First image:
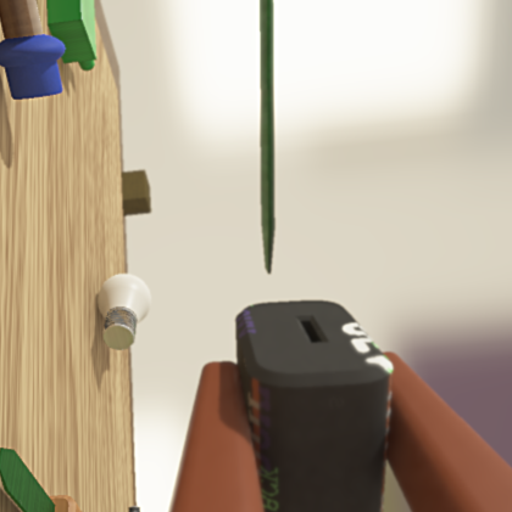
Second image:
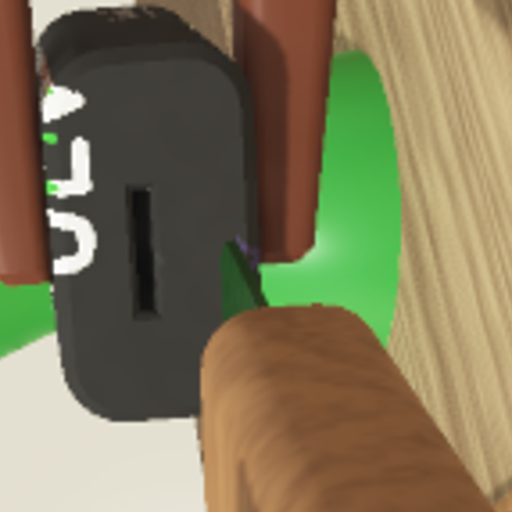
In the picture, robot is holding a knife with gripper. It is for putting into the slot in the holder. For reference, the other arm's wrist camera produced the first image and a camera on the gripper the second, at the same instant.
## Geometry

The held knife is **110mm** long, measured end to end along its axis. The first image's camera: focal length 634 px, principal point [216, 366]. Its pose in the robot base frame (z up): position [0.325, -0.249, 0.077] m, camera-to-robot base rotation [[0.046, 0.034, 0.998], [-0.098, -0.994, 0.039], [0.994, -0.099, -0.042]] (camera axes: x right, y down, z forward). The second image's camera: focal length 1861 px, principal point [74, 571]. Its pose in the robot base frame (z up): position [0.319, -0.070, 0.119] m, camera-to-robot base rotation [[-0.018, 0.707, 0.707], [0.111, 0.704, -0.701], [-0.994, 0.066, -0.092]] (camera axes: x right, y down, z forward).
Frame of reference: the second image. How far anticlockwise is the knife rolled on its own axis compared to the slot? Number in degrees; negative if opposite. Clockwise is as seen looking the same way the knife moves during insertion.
-1
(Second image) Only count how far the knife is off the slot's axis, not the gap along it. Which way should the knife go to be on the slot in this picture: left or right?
left
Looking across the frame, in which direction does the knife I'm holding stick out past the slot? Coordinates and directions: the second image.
To the right.
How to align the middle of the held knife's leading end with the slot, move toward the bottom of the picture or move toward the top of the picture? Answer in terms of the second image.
Up
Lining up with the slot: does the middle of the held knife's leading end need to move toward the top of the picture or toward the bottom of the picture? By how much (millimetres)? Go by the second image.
1.3 mm up
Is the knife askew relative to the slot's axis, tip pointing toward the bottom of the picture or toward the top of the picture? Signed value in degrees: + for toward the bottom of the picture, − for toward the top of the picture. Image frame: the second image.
-2
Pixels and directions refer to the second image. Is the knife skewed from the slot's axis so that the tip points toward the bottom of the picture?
No
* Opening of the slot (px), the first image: [311, 328]
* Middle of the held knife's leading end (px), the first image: [267, 270]
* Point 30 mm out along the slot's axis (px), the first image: [313, 154]
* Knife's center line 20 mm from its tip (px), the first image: [267, 152]
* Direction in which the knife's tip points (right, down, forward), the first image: [0.03, 0.94, 0.34]
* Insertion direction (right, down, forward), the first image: [0.04, 0.93, 0.38]
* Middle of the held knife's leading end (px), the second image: [224, 283]
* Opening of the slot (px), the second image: [144, 252]
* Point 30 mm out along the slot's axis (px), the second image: [169, 314]
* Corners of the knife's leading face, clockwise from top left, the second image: [220, 258], [226, 257], [227, 309], [222, 309]
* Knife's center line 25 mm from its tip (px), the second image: [253, 350]
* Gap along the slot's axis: 10.6 mm
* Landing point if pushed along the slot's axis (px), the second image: [212, 263]
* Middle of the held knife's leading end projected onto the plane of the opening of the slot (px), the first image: [268, 327]
